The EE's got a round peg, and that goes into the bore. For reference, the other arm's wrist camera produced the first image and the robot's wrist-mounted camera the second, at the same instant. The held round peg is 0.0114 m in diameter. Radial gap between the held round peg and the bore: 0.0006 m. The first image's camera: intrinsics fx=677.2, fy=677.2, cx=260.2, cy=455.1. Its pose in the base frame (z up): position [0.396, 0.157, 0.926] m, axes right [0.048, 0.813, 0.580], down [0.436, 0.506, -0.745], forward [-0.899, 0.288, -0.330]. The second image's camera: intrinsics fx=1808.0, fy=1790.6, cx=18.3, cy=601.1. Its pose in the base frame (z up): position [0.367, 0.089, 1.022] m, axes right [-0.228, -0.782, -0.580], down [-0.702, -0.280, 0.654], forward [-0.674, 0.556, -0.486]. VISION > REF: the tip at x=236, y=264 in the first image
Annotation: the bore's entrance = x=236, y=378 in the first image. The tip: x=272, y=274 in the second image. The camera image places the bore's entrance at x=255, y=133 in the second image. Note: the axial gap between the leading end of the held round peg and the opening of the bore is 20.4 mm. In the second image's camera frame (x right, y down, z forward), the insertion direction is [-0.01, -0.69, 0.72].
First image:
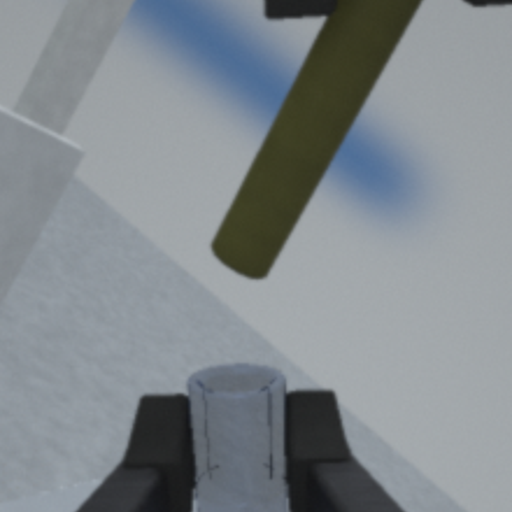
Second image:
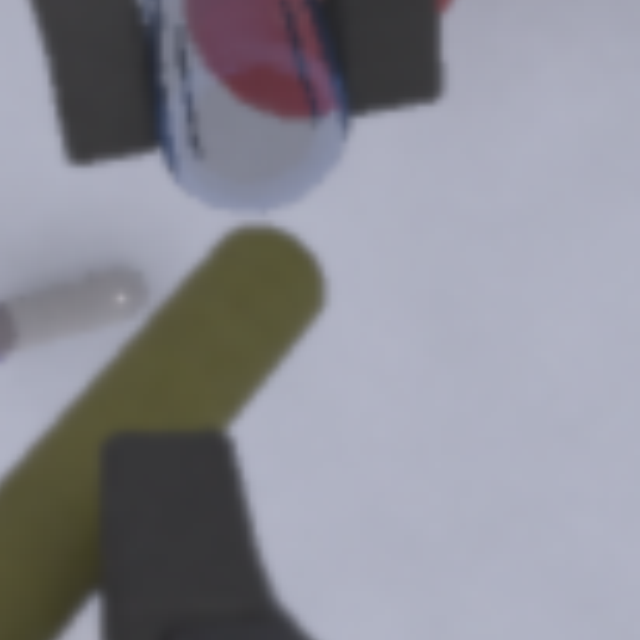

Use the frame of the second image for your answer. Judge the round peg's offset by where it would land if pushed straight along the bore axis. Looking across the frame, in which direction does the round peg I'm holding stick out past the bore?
To the left.
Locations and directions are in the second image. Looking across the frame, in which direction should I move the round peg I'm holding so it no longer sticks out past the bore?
To the right.
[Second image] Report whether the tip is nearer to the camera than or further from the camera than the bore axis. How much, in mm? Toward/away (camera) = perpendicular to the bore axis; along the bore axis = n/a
Further, 2.9 mm
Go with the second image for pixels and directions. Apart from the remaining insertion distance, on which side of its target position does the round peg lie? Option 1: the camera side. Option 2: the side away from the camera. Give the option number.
2
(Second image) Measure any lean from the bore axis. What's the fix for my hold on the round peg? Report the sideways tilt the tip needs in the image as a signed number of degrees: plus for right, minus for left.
-30°
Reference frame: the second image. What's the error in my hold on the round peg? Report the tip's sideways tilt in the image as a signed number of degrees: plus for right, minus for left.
30°
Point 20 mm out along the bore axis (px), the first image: x=231, y=270
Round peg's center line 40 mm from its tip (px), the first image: x=359, y=35
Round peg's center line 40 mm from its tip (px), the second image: x=53, y=529
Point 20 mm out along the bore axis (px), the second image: x=277, y=243
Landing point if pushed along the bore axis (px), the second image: x=250, y=160
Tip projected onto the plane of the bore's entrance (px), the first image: x=240, y=373
